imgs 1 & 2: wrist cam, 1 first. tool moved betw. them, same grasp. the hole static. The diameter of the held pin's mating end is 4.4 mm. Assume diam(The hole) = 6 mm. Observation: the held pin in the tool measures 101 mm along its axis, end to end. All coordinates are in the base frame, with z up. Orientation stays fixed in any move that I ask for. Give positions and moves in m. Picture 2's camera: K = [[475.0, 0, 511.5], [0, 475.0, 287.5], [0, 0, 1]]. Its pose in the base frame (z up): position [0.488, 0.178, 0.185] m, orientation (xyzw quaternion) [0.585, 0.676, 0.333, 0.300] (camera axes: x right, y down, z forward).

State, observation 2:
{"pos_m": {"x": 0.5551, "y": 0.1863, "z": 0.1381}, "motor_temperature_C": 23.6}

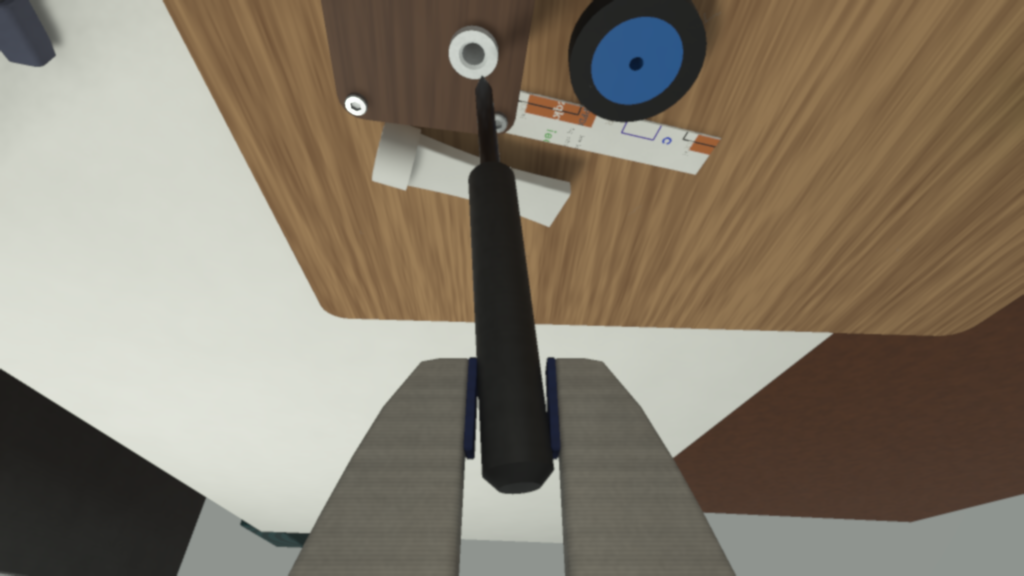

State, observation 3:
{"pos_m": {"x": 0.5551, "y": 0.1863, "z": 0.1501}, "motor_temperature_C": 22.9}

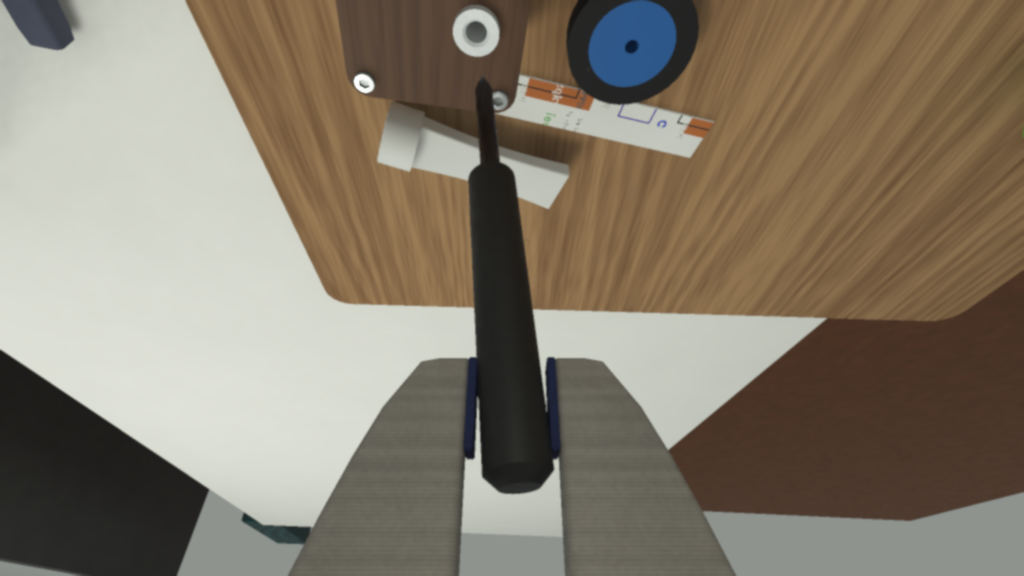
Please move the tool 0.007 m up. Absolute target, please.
{"x": 0.5551, "y": 0.1863, "z": 0.1571}
